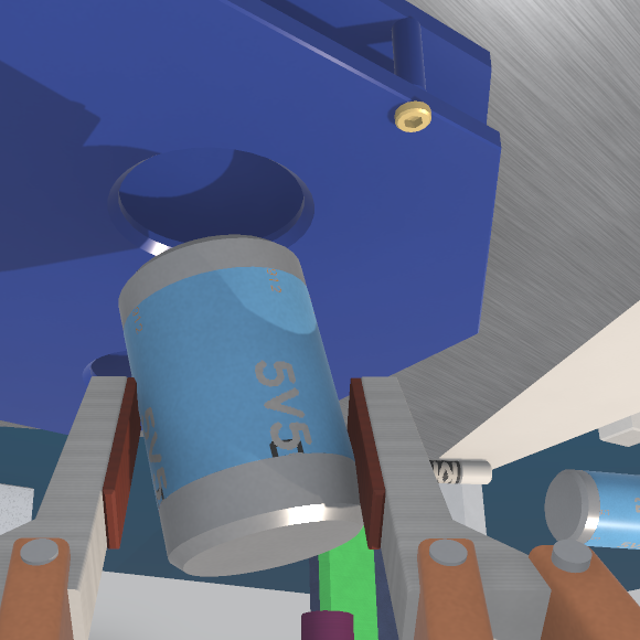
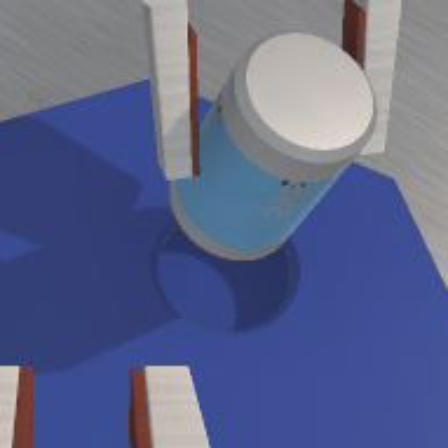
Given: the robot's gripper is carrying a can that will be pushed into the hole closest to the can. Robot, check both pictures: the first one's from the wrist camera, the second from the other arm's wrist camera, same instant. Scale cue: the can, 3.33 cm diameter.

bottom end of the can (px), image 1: (208, 280)
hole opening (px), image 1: (211, 212)
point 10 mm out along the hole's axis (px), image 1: (210, 257)
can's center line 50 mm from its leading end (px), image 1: (271, 548)
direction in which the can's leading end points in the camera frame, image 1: [-0.22, -0.91, 0.35]
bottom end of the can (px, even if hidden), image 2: (229, 205)
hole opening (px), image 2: (225, 266)
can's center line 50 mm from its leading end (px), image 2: (309, 91)
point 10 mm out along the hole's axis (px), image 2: (230, 250)
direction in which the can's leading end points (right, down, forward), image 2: [-0.23, 0.33, 0.92]
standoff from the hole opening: 19.7 mm
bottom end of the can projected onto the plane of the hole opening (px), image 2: (220, 240)
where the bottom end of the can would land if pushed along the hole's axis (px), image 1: (210, 188)
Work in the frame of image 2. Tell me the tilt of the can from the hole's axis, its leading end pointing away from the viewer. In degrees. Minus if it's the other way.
-5
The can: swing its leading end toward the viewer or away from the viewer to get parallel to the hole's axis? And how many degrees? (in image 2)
away, 5°
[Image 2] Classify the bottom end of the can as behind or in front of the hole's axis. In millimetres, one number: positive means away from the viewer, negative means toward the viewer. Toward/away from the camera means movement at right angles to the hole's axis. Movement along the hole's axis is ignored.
7.2
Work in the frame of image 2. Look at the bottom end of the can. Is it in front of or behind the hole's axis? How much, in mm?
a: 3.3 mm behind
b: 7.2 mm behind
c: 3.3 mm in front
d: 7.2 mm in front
b
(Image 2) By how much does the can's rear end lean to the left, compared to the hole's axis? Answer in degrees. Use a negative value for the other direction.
-12
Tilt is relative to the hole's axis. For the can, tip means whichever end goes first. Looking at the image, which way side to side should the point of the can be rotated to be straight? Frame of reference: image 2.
Right
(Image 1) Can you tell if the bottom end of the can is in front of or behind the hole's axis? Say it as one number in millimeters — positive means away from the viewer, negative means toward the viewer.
-7.9
